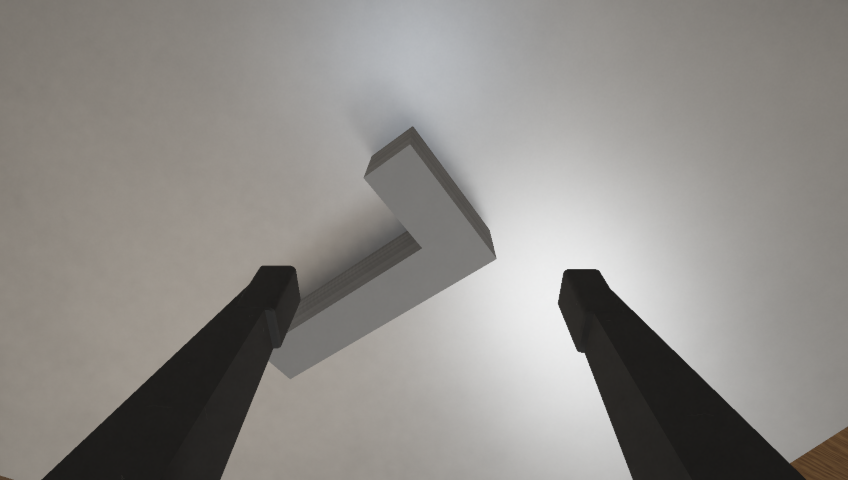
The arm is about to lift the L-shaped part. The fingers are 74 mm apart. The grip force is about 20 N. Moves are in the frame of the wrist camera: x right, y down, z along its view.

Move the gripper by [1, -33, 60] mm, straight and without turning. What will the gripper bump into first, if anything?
Nothing

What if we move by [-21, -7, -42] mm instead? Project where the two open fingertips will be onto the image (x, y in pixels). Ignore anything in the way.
[126, 267] and [517, 272]

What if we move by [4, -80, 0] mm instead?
[311, 3] and [572, 4]
